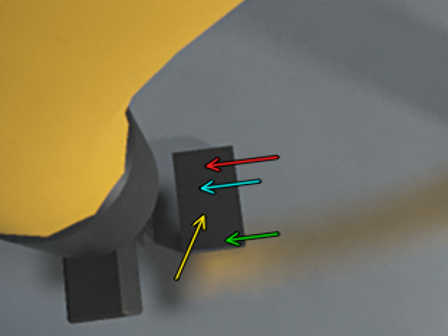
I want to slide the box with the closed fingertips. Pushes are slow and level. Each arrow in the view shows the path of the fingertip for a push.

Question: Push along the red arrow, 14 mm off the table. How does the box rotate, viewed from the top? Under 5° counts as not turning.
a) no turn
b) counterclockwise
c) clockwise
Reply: b
